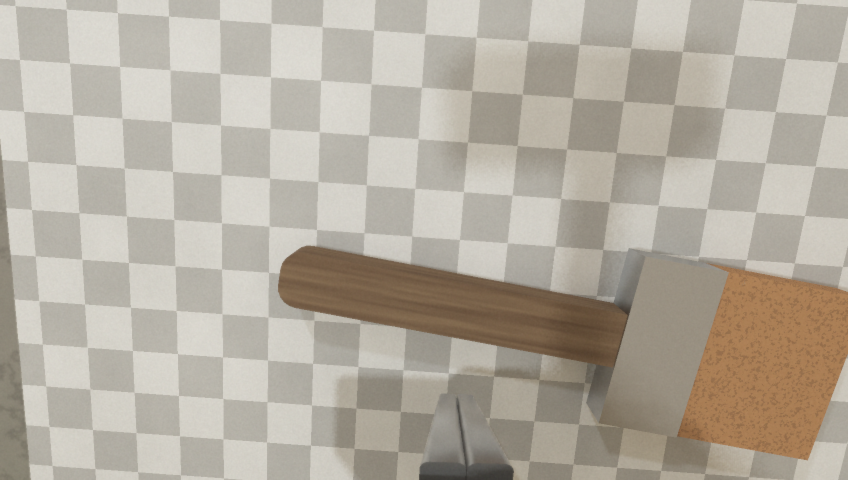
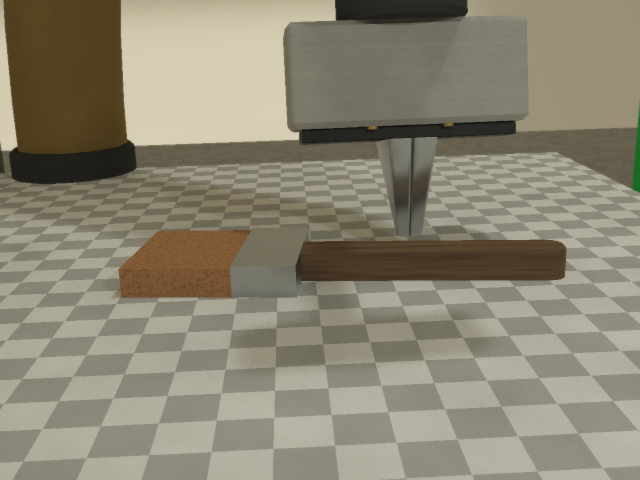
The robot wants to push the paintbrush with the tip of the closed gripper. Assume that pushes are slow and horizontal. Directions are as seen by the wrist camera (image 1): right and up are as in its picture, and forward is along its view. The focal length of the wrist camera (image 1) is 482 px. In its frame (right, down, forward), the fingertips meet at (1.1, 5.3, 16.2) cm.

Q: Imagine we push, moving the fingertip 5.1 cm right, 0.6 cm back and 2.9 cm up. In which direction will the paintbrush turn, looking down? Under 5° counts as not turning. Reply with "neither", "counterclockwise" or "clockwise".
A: clockwise

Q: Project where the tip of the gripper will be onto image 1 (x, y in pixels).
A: (616, 313)

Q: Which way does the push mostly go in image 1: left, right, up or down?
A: right

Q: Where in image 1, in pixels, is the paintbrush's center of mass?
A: (621, 336)

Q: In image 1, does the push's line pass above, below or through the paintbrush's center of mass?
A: Above it

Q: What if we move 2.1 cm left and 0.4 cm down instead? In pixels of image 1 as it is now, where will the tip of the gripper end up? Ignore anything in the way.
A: (391, 410)

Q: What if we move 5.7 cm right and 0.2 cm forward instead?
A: (622, 395)
